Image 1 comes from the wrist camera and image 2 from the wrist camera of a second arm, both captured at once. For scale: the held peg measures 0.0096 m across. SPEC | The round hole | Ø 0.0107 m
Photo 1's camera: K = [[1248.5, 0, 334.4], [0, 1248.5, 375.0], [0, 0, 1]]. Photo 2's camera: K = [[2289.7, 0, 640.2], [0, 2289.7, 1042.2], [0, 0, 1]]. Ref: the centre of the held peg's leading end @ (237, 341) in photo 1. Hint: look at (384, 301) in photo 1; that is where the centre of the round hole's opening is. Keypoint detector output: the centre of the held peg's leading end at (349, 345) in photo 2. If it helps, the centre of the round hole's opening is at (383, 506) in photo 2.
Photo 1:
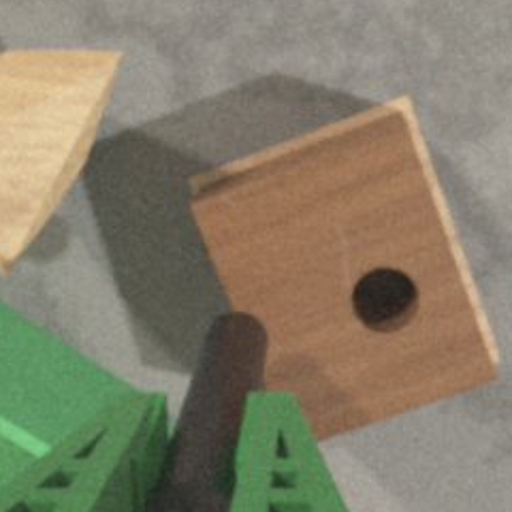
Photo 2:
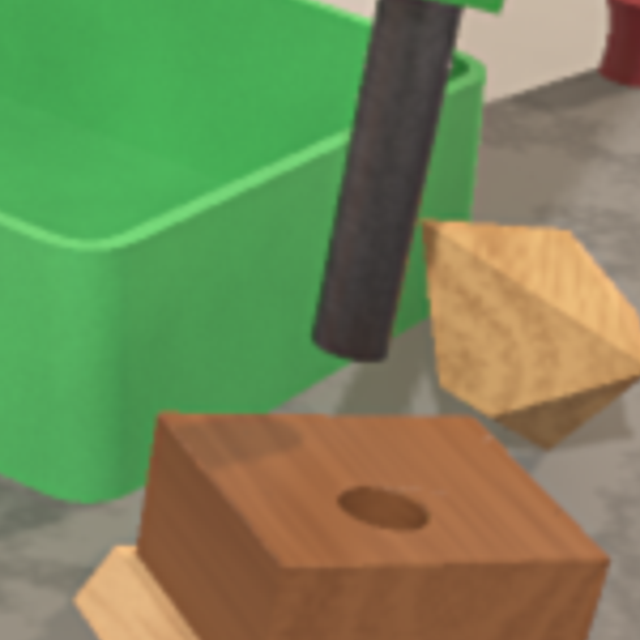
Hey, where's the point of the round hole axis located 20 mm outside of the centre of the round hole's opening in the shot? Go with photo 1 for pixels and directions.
(390, 337)

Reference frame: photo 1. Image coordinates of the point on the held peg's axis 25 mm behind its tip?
(223, 395)

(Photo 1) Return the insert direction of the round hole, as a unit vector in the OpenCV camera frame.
[0.00, -0.31, 0.95]

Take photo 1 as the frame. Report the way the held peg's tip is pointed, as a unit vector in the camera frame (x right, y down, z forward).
[0.00, -0.31, 0.95]

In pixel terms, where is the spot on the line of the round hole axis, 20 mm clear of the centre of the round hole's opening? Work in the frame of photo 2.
(419, 346)

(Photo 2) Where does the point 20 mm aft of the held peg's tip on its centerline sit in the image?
(383, 183)

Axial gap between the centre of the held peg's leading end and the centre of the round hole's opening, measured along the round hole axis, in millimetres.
9 mm

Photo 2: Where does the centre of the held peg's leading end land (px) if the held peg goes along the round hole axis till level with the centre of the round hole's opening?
(334, 415)

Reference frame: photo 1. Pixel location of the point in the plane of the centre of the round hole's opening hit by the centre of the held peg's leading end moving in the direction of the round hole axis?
(241, 324)

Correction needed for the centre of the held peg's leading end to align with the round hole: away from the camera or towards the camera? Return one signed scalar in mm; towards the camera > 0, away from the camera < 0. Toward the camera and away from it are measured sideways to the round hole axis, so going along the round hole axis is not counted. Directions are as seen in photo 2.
22

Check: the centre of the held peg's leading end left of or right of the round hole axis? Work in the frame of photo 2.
Left

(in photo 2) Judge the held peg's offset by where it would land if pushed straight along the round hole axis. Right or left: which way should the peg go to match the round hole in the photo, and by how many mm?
Right, 8 mm
